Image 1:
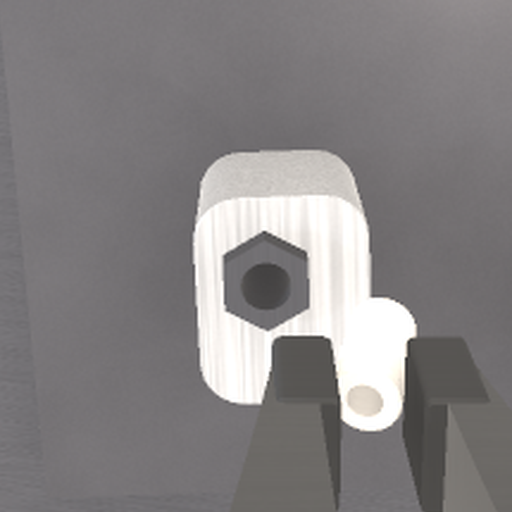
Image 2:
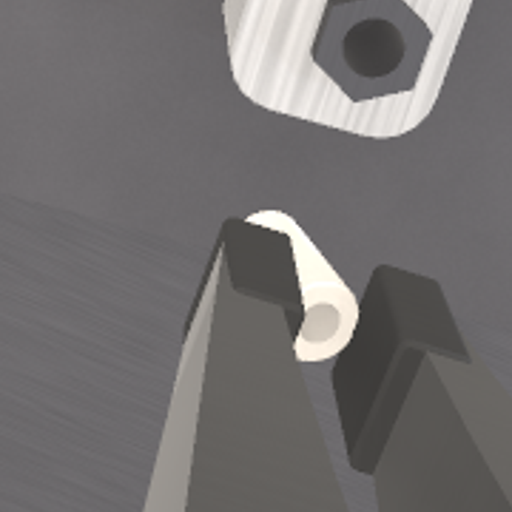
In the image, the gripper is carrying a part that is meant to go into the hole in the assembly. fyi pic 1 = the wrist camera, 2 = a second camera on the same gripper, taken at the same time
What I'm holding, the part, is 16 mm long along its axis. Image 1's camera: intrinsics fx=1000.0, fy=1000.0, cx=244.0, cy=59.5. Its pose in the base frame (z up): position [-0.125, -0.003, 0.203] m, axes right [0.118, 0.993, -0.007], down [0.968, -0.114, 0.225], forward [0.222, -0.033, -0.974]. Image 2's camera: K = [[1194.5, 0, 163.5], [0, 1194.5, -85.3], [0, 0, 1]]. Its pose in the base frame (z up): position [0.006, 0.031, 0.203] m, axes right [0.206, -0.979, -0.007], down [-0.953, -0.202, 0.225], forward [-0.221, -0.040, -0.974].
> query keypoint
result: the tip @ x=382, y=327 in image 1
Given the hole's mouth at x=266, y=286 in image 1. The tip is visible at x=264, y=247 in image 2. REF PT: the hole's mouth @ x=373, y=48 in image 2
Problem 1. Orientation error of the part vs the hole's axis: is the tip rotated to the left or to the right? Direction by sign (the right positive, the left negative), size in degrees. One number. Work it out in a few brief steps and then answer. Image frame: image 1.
Tip at x=382, y=327
10 mm back along its center line: x=372, y=370
If it were straight, that would be at x=392, y=365
The difference has a component of 20.9 px to the left
At about 7.95 px/mm, that's 20.9 / 7.95 = 2.6 mm
Its back end leans asin(2.6 / 10) = 15° that way, so its tip points to the right
So: 15

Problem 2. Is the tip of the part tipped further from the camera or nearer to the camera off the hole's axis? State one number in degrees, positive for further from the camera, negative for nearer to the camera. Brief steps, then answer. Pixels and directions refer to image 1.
Tip at x=382, y=327
10 mm back along its center line: x=372, y=370
If it were straight, that would be at x=392, y=365
The difference has a component of 3.9 px further from the camera
At about 7.16 px/mm, that's 3.9 / 7.16 = 0.5 mm
Its back end leans asin(0.5 / 10) = 3° that way, so its tip points nearer to the camera
So: -3

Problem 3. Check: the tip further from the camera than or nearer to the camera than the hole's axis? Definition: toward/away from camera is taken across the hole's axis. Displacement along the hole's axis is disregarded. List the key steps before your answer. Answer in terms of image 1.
Image 1: tip at x=382, y=327, hole at x=266, y=286
Image 2: tip at x=264, y=247, hole at x=373, y=48
Let g be the gap along the axis, d the offset away from image 1's camera, and s the offset to the right in image 1
s ≈ 17.0 mm
In image 1 it looks 5.8 mm out along the axis: 0.43 g + 0.9 d - 0.1 s = 5.8
In image 2 it looks 15.0 mm out along the axis: 0.37 g - 0.74 d - 0.57 s = 15.0
Solving: g = 42.6 mm, d = -12.0 mm
So: nearer

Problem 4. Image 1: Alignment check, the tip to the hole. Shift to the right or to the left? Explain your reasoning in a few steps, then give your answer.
Tip at x=382, y=327, hole at x=266, y=286
Gap along the axis ≈ 42.5 mm
Pushed straight in, it lands at x=352, y=210
Its miss has a component of 95.2 px to the right
Scale that way ≈ 5.6 px/mm
Offset = 95.2 / 5.6 = 17.0 mm
So: left

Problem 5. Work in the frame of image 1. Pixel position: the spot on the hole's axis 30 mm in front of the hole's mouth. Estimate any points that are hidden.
x=269, y=375

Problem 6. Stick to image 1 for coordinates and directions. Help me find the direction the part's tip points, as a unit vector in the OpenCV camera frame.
[0.26, -0.30, 0.92]

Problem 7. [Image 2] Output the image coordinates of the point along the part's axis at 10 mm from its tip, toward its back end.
x=296, y=291

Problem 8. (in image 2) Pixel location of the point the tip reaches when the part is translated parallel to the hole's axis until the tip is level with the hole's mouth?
x=243, y=105
